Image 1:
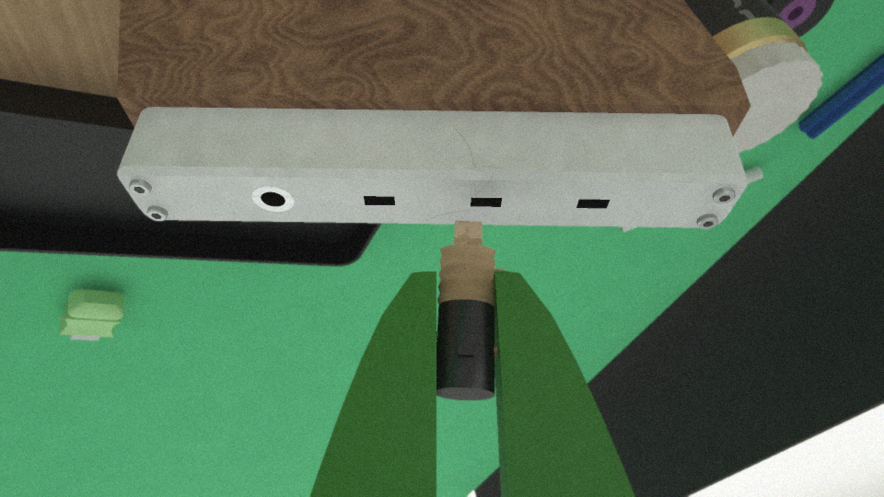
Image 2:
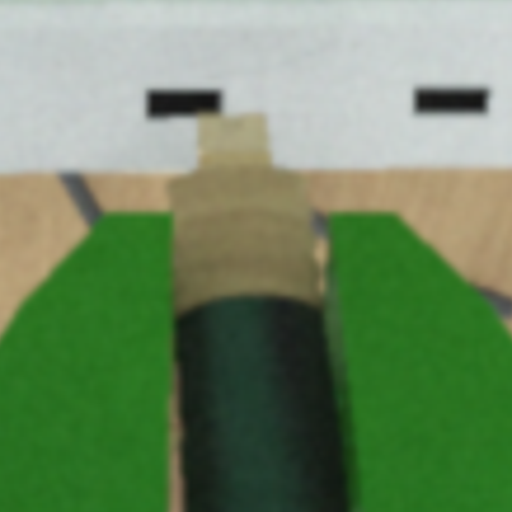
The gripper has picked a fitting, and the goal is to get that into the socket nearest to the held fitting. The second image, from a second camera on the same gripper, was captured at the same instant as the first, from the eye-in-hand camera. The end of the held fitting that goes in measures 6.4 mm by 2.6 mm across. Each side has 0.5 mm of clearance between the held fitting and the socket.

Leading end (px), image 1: [468, 224]
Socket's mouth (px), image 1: [486, 202]
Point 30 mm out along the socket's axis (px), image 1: [489, 314]
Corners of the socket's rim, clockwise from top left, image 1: [471, 197], [502, 198], [500, 206], [470, 206]
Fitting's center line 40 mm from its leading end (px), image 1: [464, 383]
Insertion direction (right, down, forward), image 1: [0.02, -0.84, 0.55]
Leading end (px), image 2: [231, 124]
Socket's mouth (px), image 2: [184, 104]
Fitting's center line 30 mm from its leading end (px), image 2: [257, 402]
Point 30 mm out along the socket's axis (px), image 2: [187, 355]
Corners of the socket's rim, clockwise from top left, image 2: [145, 90], [223, 89], [223, 117], [146, 118]
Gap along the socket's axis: 5 mm
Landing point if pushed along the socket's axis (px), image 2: [229, 88]
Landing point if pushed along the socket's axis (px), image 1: [468, 206]
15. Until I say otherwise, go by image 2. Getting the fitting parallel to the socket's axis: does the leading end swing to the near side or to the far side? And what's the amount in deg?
Far side, 2°
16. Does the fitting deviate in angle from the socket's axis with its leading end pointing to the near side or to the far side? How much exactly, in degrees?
Near side, 2°
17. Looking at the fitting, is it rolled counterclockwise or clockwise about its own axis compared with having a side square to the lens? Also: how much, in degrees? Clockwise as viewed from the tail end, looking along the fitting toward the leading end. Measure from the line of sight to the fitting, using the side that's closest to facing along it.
Clockwise, 5°
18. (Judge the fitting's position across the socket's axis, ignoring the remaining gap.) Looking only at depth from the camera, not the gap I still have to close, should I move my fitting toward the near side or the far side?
Toward the far side.
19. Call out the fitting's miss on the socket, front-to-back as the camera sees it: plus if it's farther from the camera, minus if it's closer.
-2 mm
